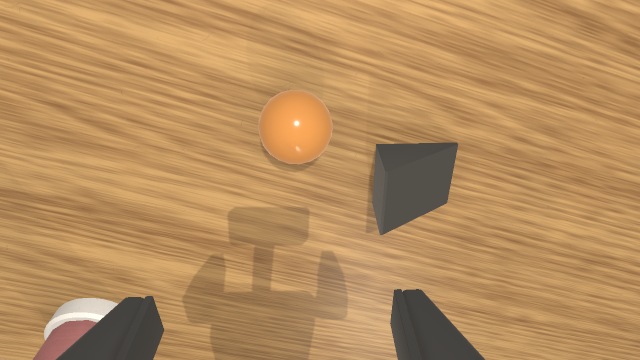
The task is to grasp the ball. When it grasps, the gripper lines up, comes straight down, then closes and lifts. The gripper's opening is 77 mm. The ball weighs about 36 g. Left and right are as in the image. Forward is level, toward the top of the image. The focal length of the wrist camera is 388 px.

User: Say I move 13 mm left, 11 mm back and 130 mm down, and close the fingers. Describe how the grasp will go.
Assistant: It slips out as the fingers close.

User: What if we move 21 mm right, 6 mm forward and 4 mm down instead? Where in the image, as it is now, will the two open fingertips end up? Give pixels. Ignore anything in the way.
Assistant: [224, 289] and [453, 283]

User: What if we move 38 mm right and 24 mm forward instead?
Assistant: [269, 256] and [524, 250]

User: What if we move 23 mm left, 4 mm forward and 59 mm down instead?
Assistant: [150, 202] and [319, 198]

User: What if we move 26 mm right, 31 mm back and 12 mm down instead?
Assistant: [251, 339] and [444, 334]
